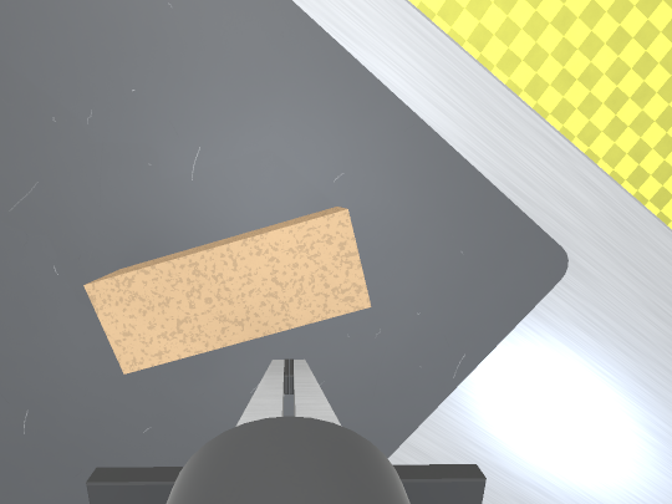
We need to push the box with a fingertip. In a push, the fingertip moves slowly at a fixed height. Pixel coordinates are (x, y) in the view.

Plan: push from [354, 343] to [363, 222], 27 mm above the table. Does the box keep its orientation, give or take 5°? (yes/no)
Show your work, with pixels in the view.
In the view, it goes mostly up.
The center of mass is at [235, 286]. Projected to the push's height, it's at [232, 291].
The push's line passes right of the center of mass.
Pushing up, right of the center of mass, turns it counterclockwise.
Answer: no
